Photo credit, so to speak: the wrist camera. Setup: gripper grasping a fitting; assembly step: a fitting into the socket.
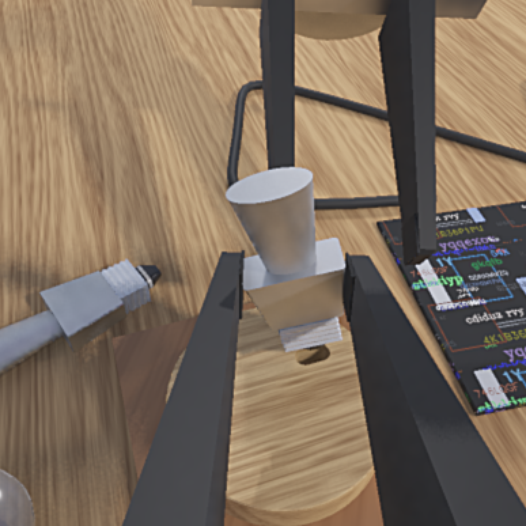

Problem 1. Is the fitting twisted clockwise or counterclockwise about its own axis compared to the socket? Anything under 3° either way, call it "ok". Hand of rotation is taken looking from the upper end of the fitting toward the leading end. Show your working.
Across its leading end, its midline runs from x=306, y=347 to x=323, y=343
Matched to the socket, that would run from x=306, y=348 to x=322, y=341
So it's rolled about 13° clockwise
Final answer: clockwise

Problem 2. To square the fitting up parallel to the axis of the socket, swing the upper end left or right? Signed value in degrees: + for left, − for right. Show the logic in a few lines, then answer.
Leading end at x=314, y=345
50 mm back along its center line: x=291, y=265
If it were straight, that would be at x=328, y=251
The difference has a component of 33.9 px left
At about 3.3 px/mm, that's 33.9 / 3.3 = 10.3 mm
Its upper end leans asin(10.3 / 50) = 12° that way, so its leading end points right
Final answer: -12

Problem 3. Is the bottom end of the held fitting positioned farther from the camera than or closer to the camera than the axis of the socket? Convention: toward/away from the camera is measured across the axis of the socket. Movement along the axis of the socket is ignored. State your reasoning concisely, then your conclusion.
Leading end at x=314, y=345, socket at x=312, y=354
Gap along the axis ≈ 8.5 mm
Pushed straight in, it lands at x=312, y=358
Its miss has a component of 3.4 px closer to the camera
Scale that way ≈ 2.21 px/mm
Offset = 3.4 / 2.21 = 1.5 mm
Final answer: closer

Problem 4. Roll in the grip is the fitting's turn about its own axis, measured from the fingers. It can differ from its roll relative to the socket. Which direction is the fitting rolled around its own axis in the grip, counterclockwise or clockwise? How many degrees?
8° counterclockwise

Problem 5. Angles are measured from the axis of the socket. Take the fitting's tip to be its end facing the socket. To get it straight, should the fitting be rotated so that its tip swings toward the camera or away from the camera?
Toward the camera

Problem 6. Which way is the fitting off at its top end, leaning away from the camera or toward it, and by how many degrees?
Toward the camera, 8°

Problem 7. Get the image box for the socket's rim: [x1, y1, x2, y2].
[295, 344, 330, 365]

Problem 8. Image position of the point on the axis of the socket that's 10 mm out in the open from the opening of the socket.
x=314, y=339

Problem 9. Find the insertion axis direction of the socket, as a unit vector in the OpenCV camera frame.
[-0.01, 0.70, 0.72]

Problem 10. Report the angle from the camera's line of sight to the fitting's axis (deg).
30

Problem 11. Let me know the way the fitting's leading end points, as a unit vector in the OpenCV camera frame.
[0.22, 0.62, 0.76]
